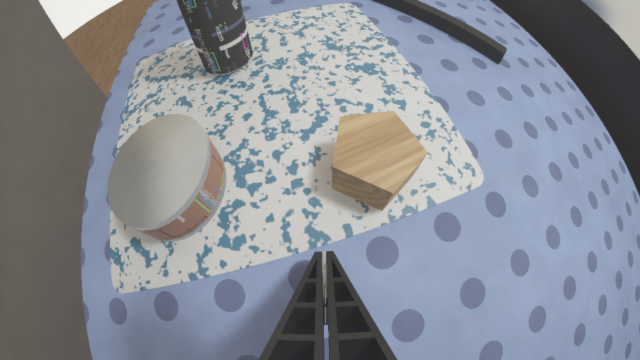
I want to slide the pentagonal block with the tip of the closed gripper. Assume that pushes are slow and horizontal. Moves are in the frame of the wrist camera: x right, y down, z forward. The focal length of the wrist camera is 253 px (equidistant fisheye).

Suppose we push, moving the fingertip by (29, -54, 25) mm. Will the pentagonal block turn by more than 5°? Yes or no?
No
